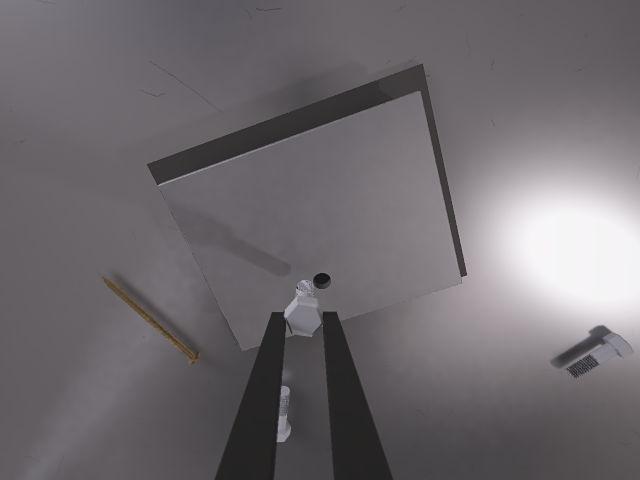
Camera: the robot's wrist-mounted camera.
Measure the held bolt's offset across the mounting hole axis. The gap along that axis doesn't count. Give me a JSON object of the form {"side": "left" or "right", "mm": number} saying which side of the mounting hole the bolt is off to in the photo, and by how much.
{"side": "left", "mm": 8}

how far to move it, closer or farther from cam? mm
farther, 2 mm

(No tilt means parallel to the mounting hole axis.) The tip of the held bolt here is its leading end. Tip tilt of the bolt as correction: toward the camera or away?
As correction, the tip should be tilted 9.9° toward the camera.

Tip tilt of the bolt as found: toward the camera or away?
As found, the tip is tilted 9.9° away from the camera.

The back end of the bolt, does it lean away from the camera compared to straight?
No
